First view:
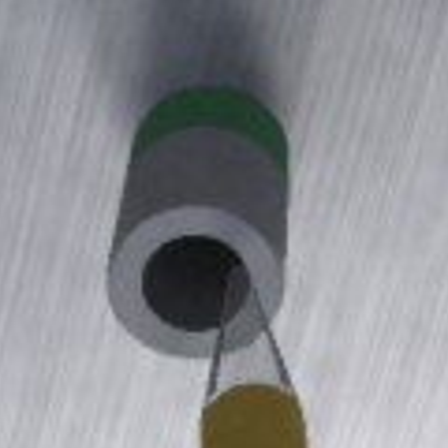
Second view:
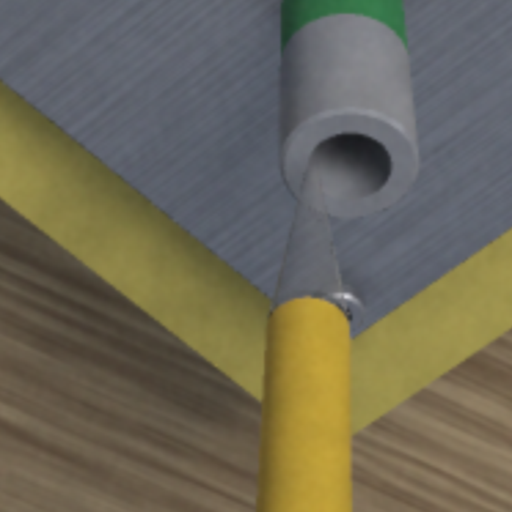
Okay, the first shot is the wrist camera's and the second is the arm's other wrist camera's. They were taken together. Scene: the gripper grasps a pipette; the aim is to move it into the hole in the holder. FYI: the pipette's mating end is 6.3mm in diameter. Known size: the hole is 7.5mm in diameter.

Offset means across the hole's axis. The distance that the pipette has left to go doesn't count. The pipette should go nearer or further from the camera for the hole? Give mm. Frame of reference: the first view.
Further, 2 mm.
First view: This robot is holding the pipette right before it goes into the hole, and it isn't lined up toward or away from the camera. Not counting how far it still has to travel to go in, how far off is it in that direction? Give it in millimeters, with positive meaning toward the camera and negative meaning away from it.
+2 mm
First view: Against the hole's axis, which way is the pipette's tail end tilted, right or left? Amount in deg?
Right, 4°
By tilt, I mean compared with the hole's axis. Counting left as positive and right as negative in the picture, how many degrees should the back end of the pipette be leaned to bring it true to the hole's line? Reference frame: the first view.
4°
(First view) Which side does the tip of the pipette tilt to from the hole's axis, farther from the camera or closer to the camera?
Closer
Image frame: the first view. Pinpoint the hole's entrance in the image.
(195, 283)
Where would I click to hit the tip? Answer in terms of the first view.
(239, 272)
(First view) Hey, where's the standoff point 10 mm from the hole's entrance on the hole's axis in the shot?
(188, 347)
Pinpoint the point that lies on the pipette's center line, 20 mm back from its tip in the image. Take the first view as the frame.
(252, 424)
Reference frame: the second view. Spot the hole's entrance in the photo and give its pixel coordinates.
(349, 166)
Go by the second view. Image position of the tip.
(311, 173)
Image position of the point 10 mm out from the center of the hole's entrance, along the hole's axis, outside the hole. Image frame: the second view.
(353, 246)
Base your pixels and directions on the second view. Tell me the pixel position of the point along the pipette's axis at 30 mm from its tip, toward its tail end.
(305, 423)
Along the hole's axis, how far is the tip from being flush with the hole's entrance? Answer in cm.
0.1 cm
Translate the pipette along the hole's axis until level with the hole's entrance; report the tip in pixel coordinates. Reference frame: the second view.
(311, 162)
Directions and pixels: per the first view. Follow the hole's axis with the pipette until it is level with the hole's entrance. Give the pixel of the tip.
(240, 264)
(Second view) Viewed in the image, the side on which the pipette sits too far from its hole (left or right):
Left
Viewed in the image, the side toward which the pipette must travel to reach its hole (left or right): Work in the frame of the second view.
Right
